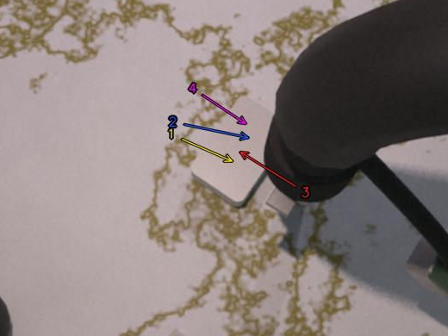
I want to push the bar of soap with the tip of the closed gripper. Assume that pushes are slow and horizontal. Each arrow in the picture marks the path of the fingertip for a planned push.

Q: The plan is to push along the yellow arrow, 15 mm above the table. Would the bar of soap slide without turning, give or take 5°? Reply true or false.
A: false

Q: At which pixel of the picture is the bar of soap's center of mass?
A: [240, 151]

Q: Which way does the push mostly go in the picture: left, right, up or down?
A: right

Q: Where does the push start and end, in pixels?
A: From [181, 139] to [231, 161]
